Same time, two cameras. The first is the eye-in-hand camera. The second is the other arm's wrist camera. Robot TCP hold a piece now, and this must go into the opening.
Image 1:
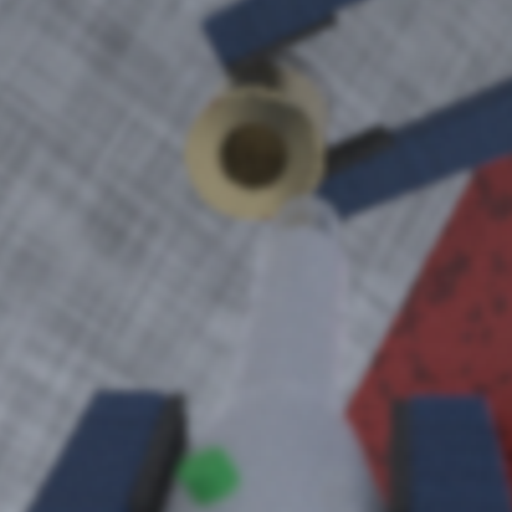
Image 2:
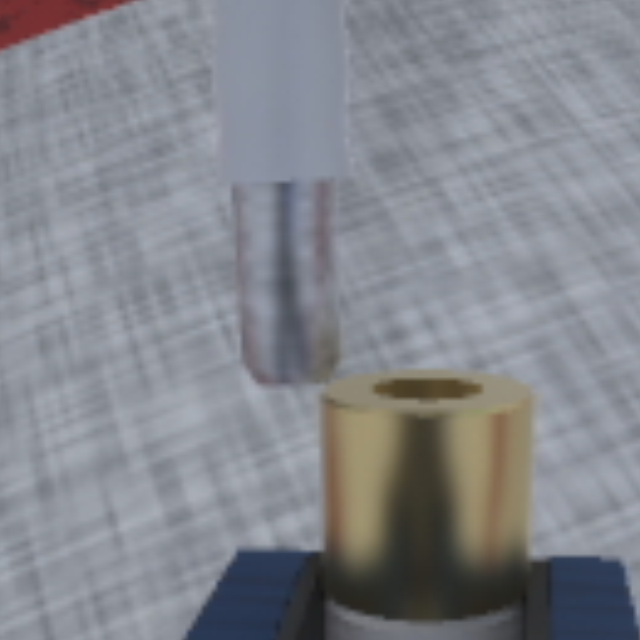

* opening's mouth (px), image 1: (252, 157)
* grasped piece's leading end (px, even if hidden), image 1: (307, 221)
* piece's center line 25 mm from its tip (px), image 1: (297, 299)
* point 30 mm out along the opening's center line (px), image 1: (219, 234)
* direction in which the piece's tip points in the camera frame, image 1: [-0.02, -0.55, 0.84]
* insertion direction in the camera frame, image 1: [0.01, -0.52, 0.85]
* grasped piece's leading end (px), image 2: (293, 378)
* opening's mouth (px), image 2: (426, 388)
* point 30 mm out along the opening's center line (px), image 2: (434, 24)
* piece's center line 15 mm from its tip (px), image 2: (284, 194)
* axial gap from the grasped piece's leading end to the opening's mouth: 1.2 mm
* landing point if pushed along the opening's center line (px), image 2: (293, 393)
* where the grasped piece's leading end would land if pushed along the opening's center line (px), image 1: (307, 218)

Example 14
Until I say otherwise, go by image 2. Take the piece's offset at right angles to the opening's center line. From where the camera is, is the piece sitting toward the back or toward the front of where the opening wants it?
front

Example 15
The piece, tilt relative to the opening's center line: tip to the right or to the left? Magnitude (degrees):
right, 2 deg

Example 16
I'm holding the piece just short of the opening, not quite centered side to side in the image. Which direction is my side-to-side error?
Leftward.
